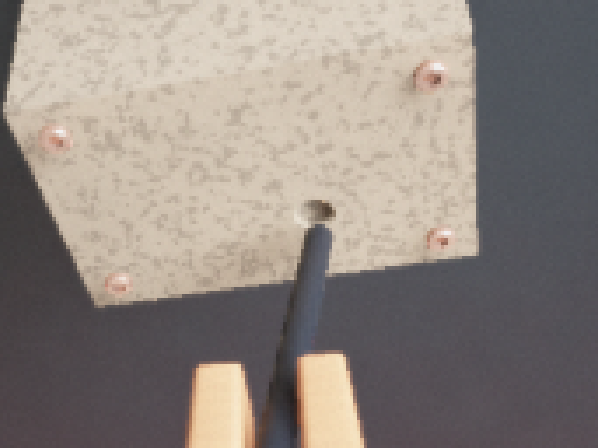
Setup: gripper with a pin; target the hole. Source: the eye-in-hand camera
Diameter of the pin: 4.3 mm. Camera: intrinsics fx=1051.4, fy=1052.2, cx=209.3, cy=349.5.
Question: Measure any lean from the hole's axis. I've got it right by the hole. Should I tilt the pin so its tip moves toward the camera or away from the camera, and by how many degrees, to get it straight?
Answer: Tip toward the camera, 20°
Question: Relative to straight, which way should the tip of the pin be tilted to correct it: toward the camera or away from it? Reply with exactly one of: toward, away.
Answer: toward
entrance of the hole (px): [314, 214]
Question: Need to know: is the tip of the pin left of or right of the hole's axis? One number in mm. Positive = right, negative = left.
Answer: 0
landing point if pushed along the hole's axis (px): [317, 215]
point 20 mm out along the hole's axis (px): [322, 317]
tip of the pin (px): [319, 236]
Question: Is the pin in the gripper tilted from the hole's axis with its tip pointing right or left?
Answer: right
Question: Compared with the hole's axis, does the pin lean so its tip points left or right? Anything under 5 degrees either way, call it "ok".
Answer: right
